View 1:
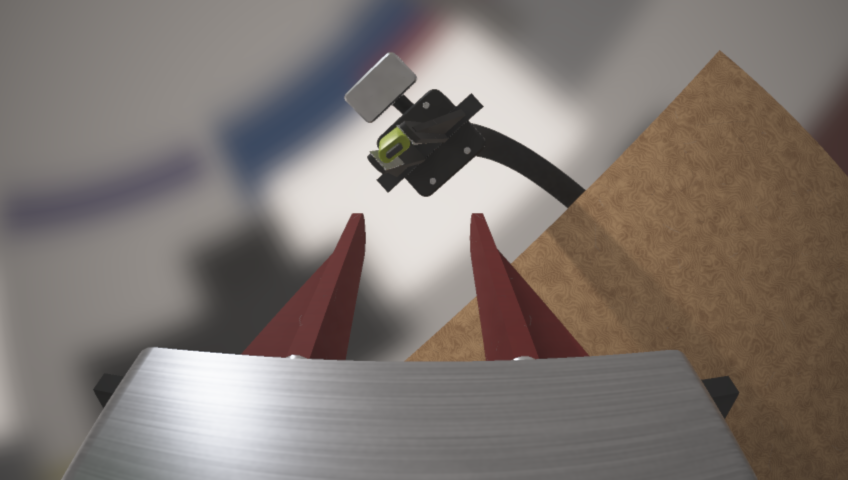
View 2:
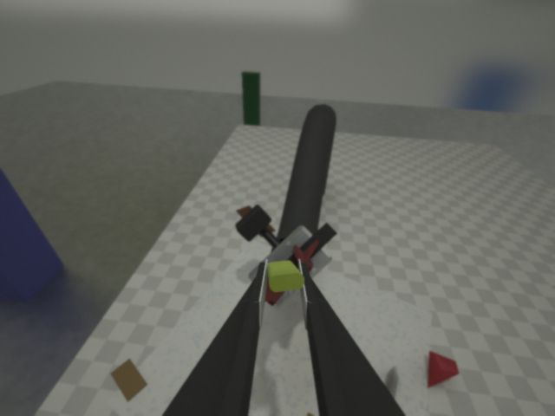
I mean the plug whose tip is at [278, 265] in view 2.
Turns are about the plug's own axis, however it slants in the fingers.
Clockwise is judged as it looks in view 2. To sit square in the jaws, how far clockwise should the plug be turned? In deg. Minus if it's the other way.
5.9
